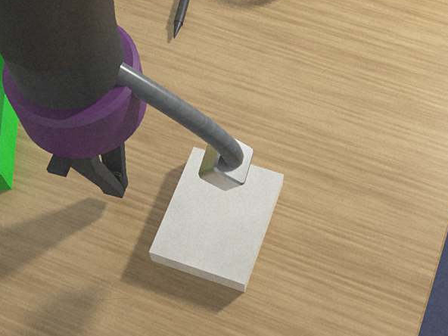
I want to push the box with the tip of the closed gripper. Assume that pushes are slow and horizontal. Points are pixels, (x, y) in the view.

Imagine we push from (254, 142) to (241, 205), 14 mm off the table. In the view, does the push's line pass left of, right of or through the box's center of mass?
Right of it

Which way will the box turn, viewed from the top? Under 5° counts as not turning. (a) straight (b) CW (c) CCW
b
